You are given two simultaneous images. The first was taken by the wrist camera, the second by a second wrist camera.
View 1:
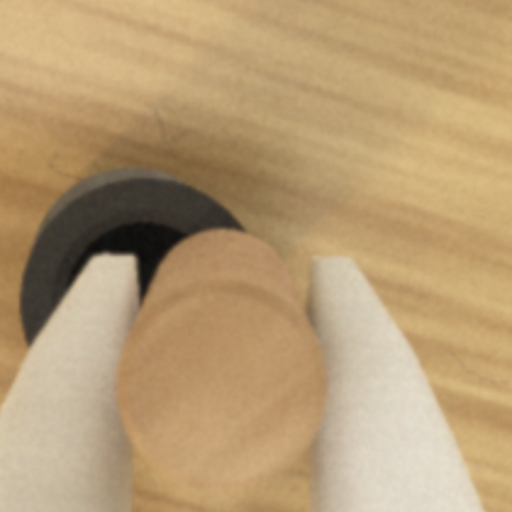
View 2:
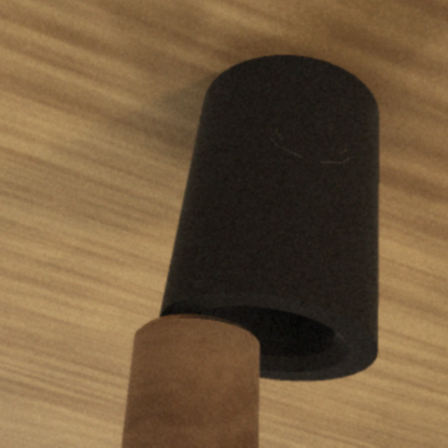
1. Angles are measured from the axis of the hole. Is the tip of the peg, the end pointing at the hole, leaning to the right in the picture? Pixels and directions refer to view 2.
No

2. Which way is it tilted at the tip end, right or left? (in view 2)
left

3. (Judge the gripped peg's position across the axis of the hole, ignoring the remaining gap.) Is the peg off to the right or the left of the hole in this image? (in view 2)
The left

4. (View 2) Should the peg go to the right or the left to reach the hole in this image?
The right
